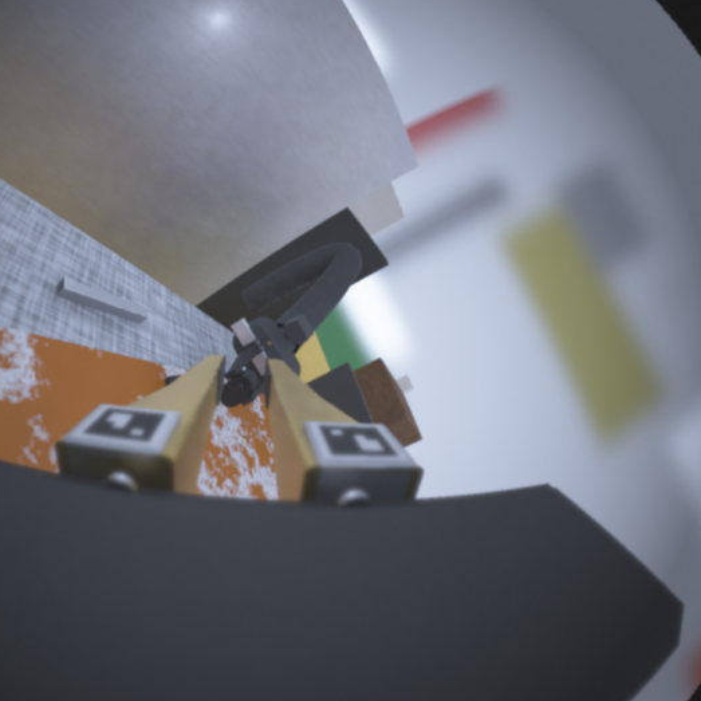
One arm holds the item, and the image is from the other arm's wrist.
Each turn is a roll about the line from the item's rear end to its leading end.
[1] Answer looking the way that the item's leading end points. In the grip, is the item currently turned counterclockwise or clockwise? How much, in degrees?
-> 14.8 degrees clockwise
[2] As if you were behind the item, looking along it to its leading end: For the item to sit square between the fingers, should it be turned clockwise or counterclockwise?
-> Counterclockwise
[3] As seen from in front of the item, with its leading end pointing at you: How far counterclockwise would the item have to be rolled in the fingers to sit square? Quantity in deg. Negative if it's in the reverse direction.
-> -14.8
